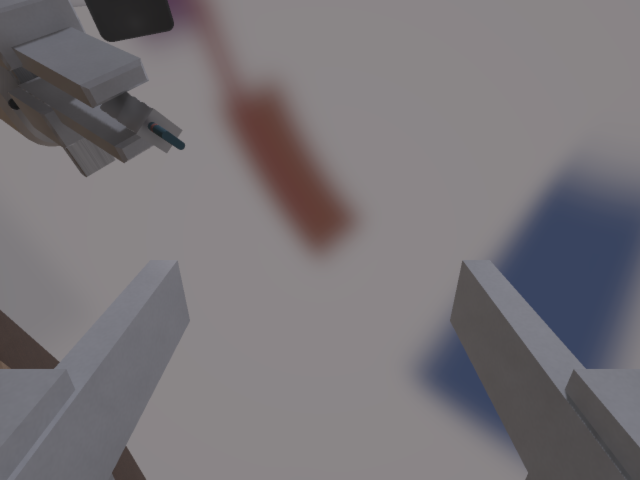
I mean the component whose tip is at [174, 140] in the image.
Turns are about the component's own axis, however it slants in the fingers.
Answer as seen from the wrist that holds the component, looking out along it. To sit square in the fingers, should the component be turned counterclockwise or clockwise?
counterclockwise

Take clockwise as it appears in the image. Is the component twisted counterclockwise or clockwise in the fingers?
counterclockwise

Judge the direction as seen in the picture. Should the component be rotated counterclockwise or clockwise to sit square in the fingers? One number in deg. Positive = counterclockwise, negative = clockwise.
-30

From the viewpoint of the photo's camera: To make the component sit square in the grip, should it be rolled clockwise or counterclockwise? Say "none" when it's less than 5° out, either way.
clockwise
